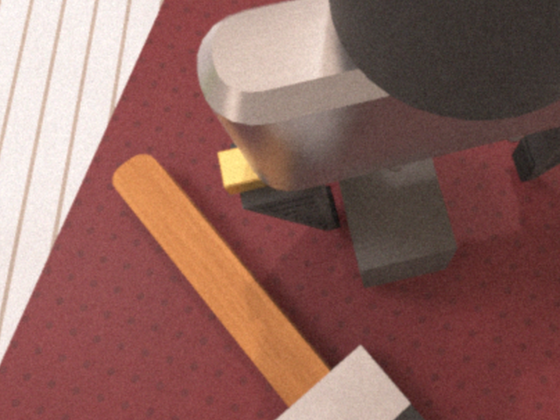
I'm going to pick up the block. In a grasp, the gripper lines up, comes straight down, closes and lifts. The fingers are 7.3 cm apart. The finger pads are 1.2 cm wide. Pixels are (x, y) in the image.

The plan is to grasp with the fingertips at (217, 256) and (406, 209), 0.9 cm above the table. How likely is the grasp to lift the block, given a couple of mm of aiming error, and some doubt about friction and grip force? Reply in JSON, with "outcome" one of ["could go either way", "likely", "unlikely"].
{"outcome": "unlikely"}
